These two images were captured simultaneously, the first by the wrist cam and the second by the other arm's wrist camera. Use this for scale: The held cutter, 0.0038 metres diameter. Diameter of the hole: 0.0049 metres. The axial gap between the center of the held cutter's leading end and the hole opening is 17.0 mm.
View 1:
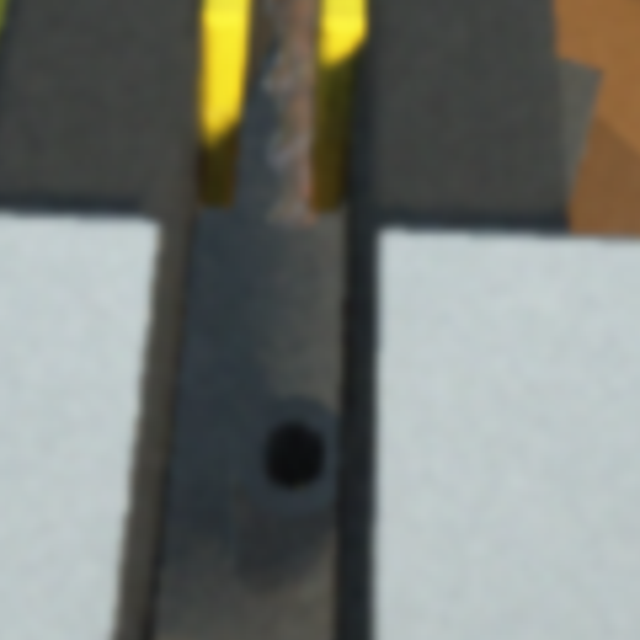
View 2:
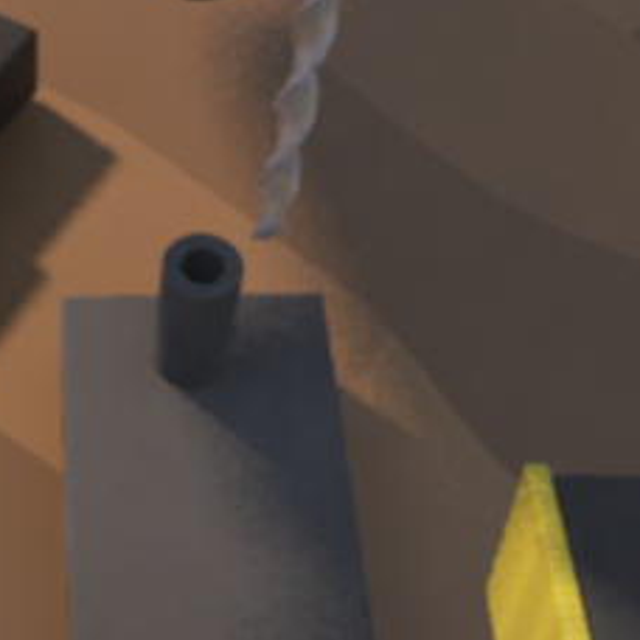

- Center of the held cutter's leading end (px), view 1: (292, 217)
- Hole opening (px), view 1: (293, 454)
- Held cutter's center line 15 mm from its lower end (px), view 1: (292, 111)
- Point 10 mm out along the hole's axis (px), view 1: (298, 396)
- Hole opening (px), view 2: (203, 265)
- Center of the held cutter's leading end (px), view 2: (266, 232)
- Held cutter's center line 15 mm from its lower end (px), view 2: (291, 121)
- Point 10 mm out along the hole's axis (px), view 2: (211, 205)
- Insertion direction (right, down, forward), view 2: [-0.09, 0.61, 0.79]
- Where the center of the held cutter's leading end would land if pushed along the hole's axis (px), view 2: (247, 335)
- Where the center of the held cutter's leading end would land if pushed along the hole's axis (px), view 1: (284, 324)

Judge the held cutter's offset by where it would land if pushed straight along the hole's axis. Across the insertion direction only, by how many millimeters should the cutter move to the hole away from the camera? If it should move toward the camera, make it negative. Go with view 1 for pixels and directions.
-10.0 mm

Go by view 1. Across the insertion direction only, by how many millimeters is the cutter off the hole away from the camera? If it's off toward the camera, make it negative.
+10.0 mm

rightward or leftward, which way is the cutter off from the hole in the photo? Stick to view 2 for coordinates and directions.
rightward

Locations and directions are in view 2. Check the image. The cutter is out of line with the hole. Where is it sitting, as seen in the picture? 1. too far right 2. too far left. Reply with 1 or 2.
1
